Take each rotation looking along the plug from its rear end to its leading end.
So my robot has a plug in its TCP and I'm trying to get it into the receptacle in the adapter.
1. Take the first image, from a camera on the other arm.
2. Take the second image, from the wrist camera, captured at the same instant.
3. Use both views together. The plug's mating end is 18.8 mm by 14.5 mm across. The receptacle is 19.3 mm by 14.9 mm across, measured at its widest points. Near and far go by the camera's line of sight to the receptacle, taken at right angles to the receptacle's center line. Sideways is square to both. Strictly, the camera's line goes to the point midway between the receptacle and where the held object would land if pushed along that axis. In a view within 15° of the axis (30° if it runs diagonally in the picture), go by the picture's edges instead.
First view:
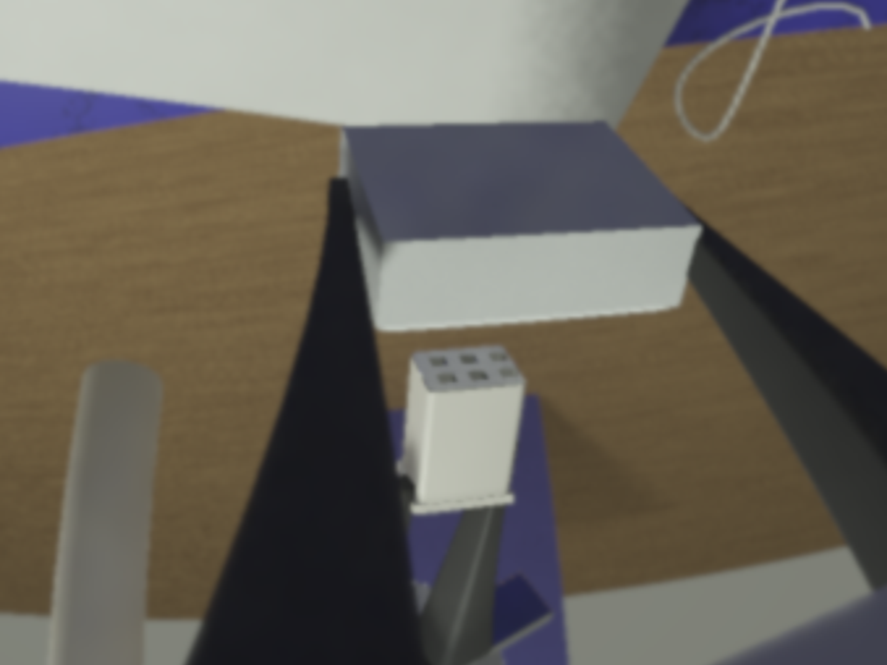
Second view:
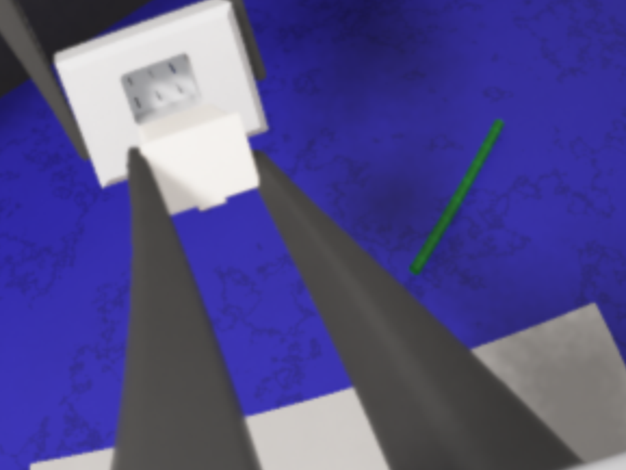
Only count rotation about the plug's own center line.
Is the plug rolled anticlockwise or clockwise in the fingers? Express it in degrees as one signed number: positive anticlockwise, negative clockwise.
21

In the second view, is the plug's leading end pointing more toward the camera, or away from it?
Away
